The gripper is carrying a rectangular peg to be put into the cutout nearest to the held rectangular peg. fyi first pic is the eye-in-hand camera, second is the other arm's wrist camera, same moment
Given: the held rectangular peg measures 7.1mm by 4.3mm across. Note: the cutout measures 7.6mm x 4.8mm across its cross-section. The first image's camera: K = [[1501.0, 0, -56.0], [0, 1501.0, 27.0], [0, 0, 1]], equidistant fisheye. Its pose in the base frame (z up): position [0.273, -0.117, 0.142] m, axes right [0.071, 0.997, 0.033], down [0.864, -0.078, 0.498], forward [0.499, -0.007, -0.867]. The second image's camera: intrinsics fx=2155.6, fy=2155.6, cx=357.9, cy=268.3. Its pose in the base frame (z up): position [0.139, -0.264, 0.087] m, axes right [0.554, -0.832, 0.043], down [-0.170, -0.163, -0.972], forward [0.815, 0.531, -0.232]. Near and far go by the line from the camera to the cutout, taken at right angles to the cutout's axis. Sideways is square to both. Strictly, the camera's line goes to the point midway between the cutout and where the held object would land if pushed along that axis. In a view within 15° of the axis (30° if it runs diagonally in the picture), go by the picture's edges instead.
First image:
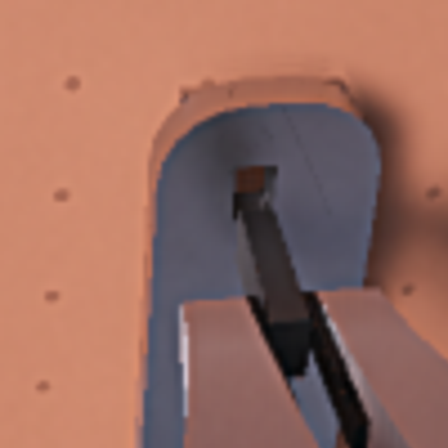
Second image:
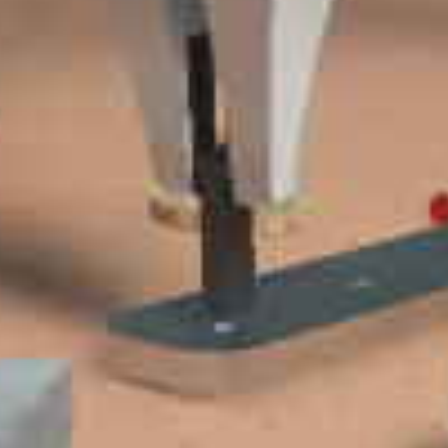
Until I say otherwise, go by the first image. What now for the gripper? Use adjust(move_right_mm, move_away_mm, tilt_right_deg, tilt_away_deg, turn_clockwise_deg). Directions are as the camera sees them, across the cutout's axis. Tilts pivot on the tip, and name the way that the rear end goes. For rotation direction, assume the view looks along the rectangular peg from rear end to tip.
adjust(1.5, -4.5, 1, 10, 0)
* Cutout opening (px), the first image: (254, 193)
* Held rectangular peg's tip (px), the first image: (255, 236)
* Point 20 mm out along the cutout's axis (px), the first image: (292, 306)
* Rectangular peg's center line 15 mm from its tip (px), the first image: (275, 302)
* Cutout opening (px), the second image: (208, 328)
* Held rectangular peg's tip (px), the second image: (229, 309)
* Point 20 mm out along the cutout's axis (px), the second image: (212, 190)
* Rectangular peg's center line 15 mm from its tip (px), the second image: (226, 212)
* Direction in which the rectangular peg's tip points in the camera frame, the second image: [0.00, 0.92, 0.40]
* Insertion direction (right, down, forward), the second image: [-0.04, 0.97, 0.23]
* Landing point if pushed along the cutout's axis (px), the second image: (229, 321)
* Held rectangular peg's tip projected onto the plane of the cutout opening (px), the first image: (252, 226)
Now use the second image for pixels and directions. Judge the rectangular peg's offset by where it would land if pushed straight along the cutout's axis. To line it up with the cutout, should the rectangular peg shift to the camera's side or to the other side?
the camera's side
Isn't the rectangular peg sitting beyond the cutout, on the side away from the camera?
Yes
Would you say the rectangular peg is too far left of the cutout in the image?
No
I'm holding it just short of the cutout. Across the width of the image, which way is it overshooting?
To the right.
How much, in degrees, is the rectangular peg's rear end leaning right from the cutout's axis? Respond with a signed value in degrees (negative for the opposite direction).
-3
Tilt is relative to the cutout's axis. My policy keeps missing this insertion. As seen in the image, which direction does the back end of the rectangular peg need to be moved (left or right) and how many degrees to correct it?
Right, 3 degrees
